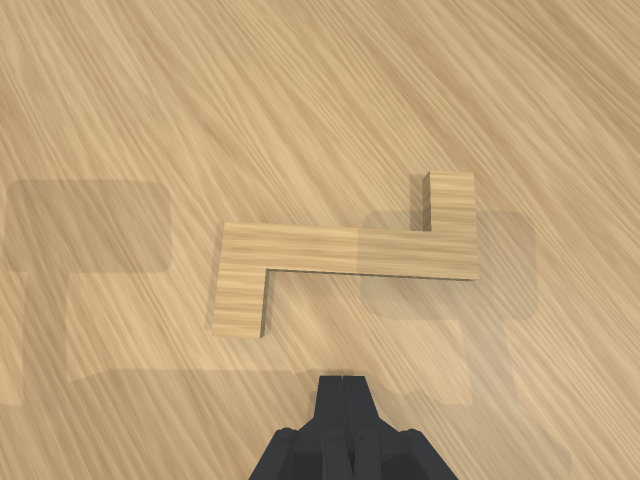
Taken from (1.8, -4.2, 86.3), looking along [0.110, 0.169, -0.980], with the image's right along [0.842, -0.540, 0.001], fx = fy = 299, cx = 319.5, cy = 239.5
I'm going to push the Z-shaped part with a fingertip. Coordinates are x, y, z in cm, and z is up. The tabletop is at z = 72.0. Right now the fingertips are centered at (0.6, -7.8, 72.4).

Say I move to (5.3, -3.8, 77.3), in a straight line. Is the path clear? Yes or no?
Yes

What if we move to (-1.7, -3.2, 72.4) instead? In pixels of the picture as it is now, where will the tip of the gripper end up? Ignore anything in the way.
(242, 324)

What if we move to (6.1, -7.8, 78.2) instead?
(533, 331)
